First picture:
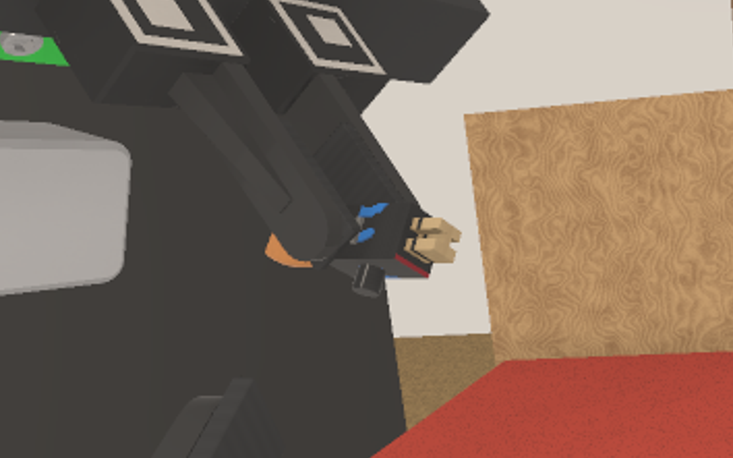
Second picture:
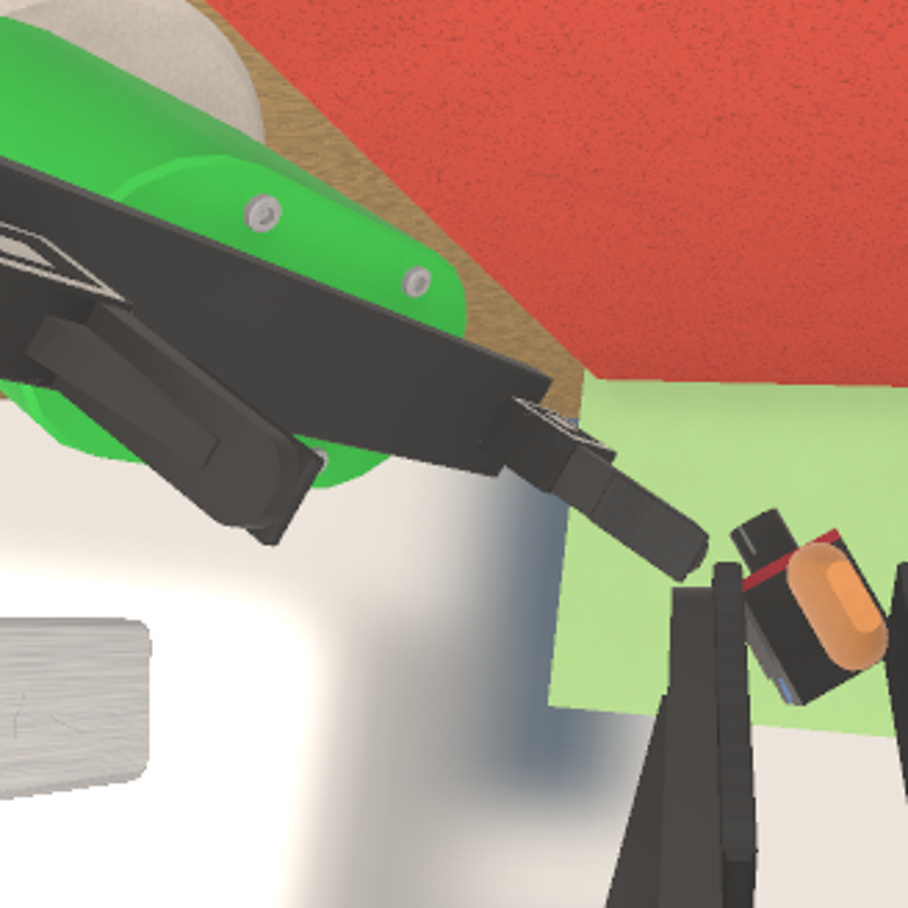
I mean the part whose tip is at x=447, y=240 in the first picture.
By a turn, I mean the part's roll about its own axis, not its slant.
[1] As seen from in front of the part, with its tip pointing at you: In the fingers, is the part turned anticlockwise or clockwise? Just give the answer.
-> clockwise
